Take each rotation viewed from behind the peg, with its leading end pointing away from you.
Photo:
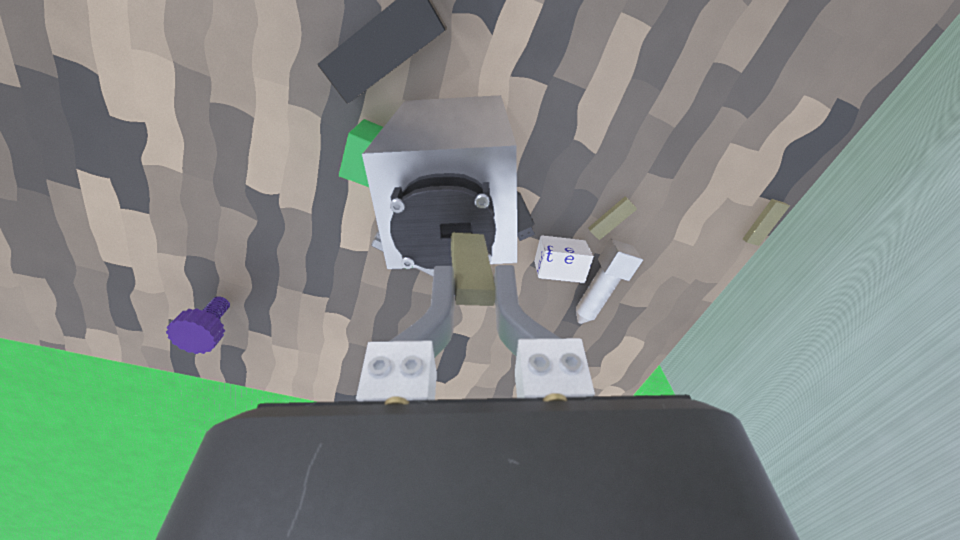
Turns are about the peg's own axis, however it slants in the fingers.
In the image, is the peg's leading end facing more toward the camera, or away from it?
Away
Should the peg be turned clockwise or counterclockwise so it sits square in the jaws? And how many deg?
7° counterclockwise
